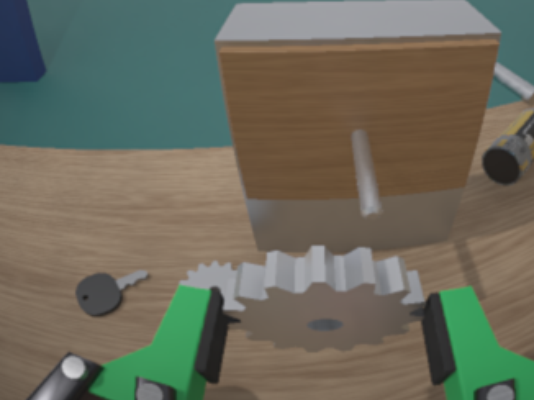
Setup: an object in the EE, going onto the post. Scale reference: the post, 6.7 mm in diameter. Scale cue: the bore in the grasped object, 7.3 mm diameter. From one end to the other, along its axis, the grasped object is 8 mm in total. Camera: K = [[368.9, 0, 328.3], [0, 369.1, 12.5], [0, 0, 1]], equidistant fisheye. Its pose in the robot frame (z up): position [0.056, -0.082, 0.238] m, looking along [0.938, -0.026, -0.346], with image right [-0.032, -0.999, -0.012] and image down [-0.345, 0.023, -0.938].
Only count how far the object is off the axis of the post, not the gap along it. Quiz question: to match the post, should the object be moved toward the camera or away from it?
Away from it

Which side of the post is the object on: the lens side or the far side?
the lens side

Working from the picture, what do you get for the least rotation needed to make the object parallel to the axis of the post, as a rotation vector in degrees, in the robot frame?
[0, -1, 0]

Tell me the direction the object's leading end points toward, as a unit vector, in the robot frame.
[1.00, 0.00, -0.01]

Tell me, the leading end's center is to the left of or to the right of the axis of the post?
left

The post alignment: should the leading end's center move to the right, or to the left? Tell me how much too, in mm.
right, 14.1 mm

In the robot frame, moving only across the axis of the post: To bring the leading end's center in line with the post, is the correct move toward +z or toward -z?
-z

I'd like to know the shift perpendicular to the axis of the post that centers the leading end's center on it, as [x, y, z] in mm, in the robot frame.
[0.0, -15.7, -18.6]
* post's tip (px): (372, 216)
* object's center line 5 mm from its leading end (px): (324, 314)
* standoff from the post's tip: 36.8 mm
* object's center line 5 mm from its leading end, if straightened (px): (324, 314)
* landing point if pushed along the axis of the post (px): (321, 179)
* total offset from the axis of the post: 24.3 mm
